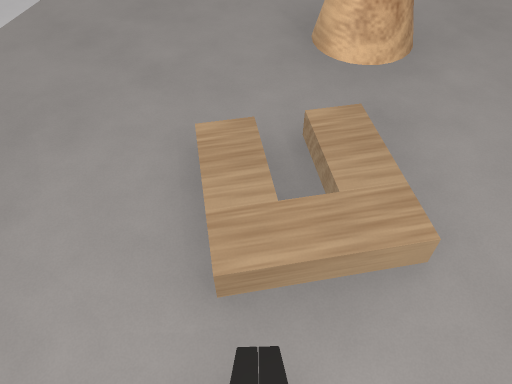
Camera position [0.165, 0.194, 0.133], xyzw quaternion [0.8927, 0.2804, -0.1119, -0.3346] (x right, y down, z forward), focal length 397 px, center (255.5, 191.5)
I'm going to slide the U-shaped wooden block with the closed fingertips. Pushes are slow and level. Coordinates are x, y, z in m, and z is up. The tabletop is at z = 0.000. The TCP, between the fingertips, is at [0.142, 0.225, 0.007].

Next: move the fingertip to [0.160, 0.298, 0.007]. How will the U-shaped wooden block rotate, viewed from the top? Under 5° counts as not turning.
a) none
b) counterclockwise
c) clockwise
b
